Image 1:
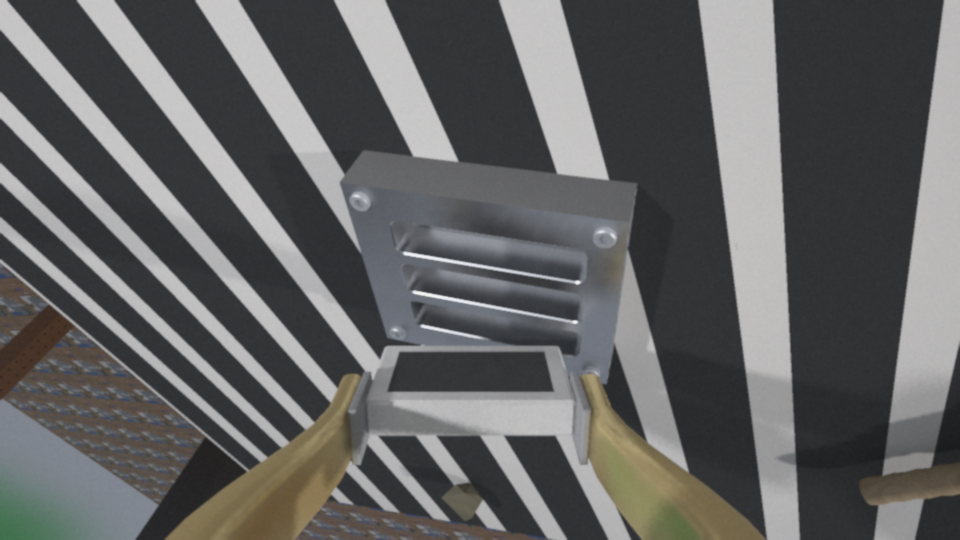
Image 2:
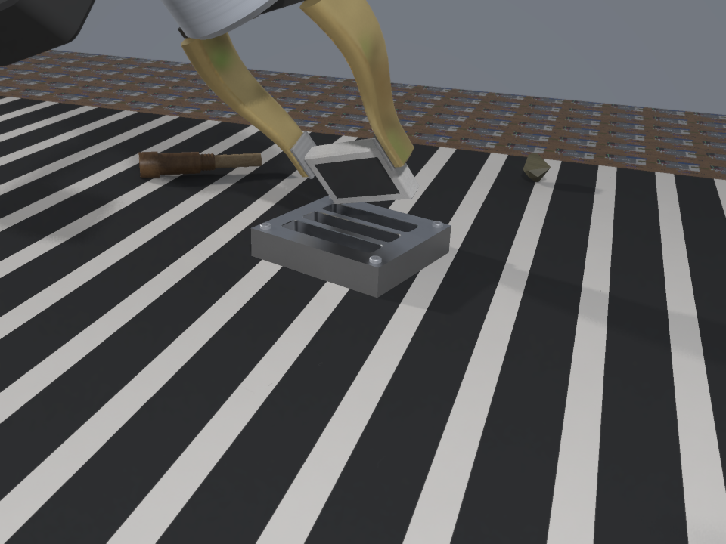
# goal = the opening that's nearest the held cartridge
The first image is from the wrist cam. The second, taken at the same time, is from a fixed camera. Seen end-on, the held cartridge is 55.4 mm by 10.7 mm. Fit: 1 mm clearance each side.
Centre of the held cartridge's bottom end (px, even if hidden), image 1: (472, 359)
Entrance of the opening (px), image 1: (492, 328)
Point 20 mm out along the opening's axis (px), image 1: (474, 378)
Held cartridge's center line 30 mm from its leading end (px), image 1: (470, 409)
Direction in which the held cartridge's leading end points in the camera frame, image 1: [0.00, -0.30, 0.95]
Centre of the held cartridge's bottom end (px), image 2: (376, 196)
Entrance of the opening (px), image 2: (369, 216)
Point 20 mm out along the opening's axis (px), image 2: (370, 182)
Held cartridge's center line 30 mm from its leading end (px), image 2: (349, 154)
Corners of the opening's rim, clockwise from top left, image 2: (320, 208), (333, 202), (419, 225), (407, 232)
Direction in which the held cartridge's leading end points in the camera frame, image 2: [0.48, 0.68, 0.55]
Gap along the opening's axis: 12 mm
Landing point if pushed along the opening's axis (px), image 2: (375, 217)
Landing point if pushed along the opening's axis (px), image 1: (483, 330)
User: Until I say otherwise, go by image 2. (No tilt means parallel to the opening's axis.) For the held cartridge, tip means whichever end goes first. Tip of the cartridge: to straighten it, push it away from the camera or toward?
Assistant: Toward
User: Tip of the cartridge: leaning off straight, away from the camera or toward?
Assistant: Away
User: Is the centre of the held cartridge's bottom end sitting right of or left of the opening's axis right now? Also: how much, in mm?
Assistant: Right, 4 mm
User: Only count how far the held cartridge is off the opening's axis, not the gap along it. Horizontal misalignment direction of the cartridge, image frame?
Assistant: right
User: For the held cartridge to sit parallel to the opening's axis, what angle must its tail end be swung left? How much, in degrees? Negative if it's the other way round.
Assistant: -30.4
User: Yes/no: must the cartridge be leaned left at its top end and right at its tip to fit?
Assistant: no
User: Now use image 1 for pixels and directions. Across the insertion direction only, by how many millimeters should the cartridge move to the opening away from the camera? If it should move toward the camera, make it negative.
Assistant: -2 mm
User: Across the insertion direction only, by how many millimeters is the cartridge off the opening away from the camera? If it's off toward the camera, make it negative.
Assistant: +2 mm
